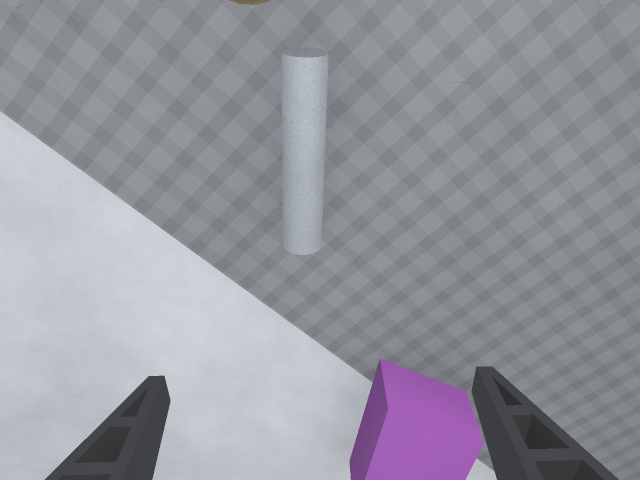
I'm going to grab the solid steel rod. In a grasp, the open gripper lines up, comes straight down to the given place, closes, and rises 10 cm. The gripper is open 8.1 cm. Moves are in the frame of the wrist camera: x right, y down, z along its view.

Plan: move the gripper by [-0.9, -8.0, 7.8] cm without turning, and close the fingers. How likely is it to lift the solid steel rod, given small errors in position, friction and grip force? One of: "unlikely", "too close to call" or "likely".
too close to call

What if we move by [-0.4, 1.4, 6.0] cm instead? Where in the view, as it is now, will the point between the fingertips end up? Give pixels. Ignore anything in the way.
[311, 375]

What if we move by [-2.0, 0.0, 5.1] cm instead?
[267, 344]

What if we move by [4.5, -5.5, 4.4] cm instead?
[449, 192]

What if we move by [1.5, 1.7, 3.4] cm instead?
[365, 405]

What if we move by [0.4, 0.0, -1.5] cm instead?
[338, 401]
